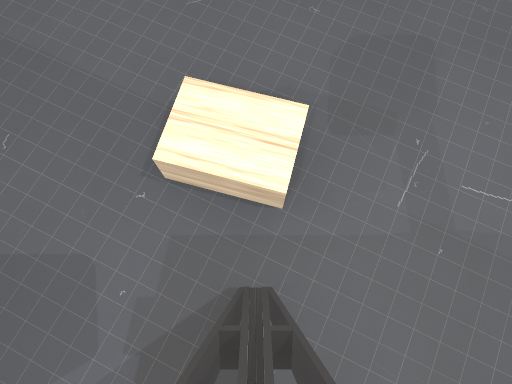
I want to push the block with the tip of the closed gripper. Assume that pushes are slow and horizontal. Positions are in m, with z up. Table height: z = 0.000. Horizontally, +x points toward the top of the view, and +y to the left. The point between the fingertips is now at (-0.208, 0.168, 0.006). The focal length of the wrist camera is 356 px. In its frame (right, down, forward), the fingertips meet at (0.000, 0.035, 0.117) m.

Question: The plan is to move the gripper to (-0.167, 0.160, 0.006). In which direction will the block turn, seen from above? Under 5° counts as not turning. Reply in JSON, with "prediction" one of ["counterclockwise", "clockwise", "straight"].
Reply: {"prediction": "counterclockwise"}
